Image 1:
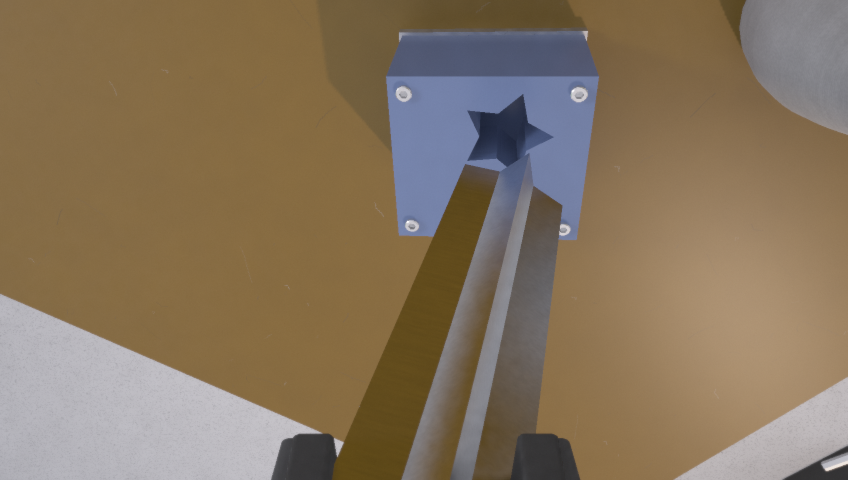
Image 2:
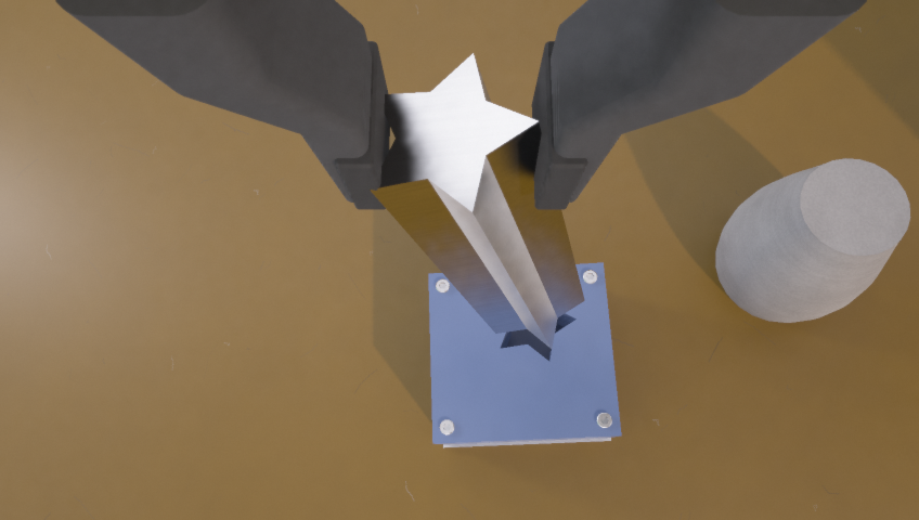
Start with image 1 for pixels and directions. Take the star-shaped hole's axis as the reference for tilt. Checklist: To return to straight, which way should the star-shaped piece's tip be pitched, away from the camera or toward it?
The tip should be pitched 4° toward the camera.
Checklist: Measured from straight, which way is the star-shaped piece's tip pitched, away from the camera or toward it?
The tip is pitched 4° away from the camera.
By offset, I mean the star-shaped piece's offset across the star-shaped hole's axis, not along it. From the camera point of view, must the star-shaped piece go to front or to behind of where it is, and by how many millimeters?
To front, 1.1 mm
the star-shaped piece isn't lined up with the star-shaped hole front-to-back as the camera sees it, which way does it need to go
forward, toward the camera
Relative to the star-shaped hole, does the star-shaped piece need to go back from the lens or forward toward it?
Forward toward the lens, 1.1 mm.
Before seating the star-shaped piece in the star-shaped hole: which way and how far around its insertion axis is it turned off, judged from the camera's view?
clockwise 2°
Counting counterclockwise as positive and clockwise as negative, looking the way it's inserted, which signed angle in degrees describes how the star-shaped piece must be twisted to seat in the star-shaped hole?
2°
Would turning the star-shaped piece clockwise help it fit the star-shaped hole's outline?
No.
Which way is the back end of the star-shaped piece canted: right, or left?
It's canted left.
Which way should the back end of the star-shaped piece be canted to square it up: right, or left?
It should be canted right.
